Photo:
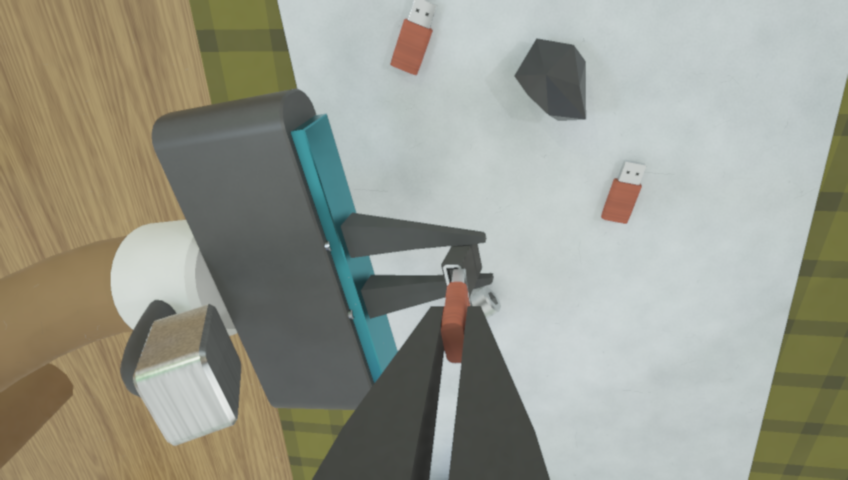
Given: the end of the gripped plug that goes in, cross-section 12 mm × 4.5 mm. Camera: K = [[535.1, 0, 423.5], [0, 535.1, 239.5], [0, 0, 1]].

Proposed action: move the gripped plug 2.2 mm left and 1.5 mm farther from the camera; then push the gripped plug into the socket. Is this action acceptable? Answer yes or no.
No. Tilt the gripped plug's rear end 9.8° left and 6.9° farther from the camera, pivoting on its tip. Turn it 2.7° counterclockwise, as seen from its rear end. Then make that move, and slide it straight in.
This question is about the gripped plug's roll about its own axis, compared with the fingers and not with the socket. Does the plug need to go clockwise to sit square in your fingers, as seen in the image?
Yes
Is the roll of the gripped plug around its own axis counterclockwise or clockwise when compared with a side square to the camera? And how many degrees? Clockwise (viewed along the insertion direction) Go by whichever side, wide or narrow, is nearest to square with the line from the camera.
13.3° counterclockwise
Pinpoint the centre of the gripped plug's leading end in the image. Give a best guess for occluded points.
(461, 282)
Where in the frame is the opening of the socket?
(455, 281)
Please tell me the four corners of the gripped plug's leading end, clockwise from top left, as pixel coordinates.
(453, 269), (465, 268), (469, 295), (457, 296)
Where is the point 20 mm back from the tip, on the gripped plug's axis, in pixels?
(457, 312)
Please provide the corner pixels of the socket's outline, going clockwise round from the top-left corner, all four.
(445, 267), (458, 267), (464, 295), (451, 295)
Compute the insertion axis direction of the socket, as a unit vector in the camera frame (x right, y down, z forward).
[0.32, -0.48, 0.82]
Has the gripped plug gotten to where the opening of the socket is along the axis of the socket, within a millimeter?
Yes
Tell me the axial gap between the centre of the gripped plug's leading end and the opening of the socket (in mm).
0.9
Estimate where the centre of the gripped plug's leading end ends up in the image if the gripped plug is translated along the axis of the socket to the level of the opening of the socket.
(461, 281)
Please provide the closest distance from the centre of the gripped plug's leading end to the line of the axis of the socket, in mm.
2.7
